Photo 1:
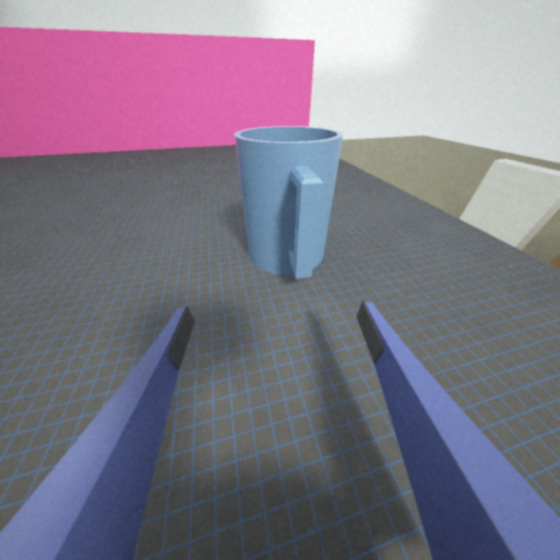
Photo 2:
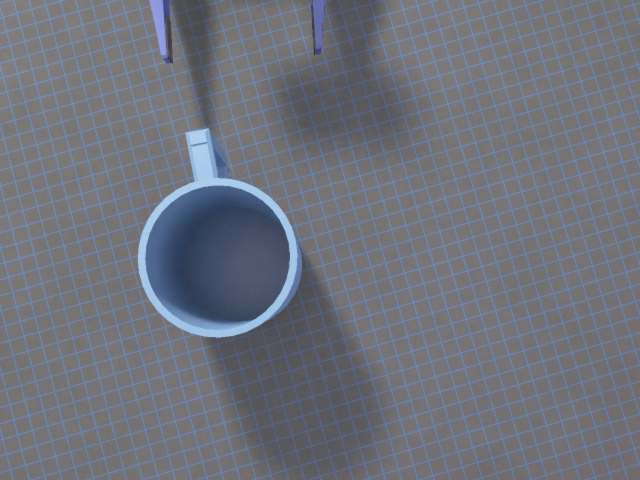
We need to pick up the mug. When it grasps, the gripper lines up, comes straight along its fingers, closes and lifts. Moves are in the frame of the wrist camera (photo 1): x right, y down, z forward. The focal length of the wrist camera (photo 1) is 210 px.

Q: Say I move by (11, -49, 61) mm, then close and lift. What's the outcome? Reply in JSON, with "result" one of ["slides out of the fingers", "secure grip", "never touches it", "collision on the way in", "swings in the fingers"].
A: {"result": "secure grip"}
